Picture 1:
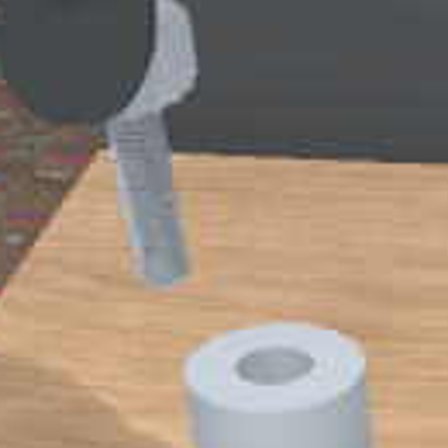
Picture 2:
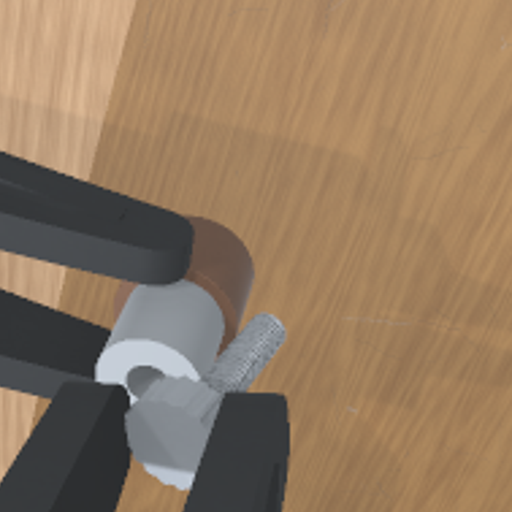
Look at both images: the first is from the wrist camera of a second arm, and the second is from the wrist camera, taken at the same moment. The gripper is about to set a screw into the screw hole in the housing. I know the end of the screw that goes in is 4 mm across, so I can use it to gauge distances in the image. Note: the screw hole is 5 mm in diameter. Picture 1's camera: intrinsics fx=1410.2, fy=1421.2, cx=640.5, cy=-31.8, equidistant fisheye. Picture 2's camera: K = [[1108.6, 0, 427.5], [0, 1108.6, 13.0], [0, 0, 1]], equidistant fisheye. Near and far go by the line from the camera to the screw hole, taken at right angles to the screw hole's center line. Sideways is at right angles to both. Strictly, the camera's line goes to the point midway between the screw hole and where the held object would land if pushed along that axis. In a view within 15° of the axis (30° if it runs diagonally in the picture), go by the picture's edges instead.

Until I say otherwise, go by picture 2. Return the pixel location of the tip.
(268, 329)
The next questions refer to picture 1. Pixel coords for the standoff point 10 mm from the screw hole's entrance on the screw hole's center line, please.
(260, 219)
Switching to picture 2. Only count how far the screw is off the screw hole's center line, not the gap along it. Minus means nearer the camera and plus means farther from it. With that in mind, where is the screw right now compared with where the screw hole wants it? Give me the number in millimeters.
-12 mm
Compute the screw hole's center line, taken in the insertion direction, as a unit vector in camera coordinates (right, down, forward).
[0.03, -0.31, 0.95]
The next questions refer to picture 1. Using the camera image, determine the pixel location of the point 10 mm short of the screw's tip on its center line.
(141, 157)
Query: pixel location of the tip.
(164, 271)
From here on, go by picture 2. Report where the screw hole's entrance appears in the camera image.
(148, 384)
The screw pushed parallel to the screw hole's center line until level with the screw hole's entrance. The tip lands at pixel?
(269, 325)
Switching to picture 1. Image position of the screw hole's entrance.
(274, 365)
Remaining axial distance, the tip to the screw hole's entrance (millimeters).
1 mm
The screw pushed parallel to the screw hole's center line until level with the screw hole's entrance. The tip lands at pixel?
(165, 279)
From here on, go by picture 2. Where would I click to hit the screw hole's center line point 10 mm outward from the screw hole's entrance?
(124, 444)
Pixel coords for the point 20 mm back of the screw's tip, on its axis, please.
(172, 445)
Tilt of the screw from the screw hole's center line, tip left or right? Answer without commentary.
Right
